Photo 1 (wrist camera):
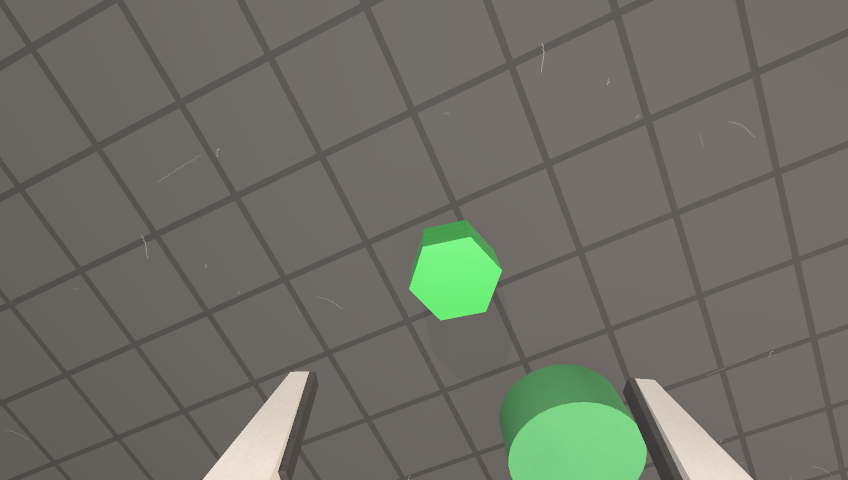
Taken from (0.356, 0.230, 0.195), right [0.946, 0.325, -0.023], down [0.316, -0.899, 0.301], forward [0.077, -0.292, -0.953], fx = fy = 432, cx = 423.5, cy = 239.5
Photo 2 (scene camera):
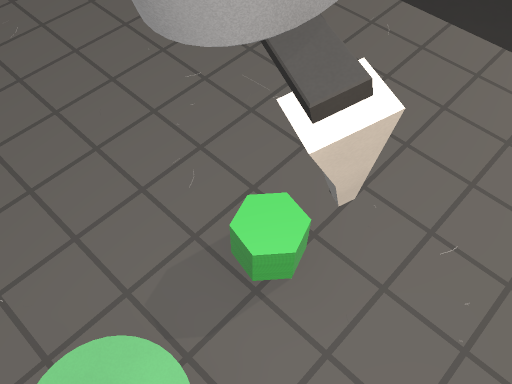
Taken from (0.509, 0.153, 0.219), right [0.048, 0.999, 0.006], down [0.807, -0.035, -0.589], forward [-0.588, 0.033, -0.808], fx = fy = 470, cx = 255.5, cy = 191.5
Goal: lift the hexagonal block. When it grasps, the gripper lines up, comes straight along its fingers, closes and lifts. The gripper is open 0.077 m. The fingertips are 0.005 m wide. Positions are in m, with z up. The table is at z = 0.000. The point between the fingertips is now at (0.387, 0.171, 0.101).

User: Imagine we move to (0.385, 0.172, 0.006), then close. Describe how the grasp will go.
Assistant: It's held firmly, and lifts cleanly.

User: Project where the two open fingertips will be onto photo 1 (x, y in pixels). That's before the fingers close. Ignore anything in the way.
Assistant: (368, 248) and (535, 251)
